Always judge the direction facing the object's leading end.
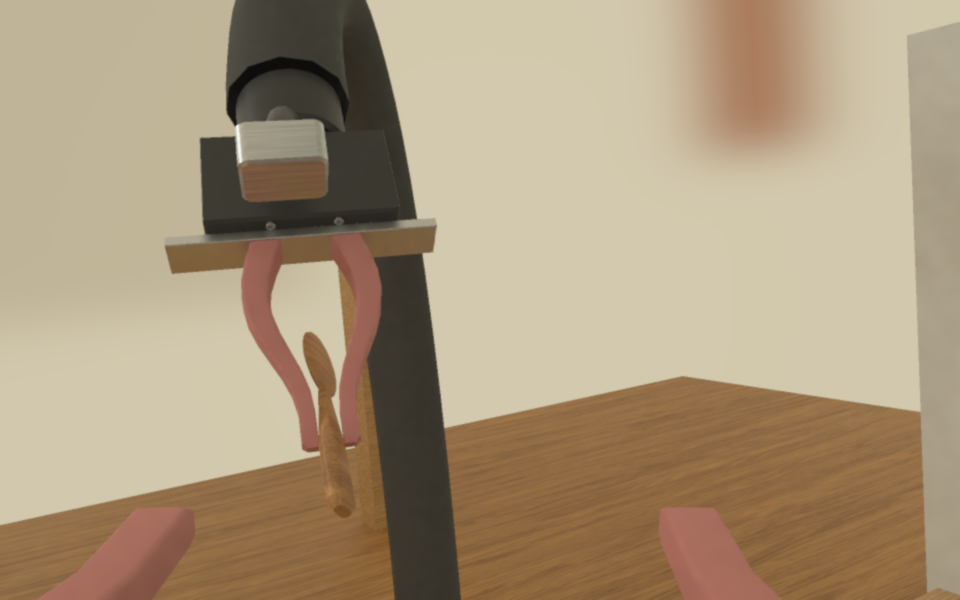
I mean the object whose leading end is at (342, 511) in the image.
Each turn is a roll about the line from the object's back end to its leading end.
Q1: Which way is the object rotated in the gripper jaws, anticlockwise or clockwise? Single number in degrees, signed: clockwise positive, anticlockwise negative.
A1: -30

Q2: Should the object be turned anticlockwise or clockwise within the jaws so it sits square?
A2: clockwise
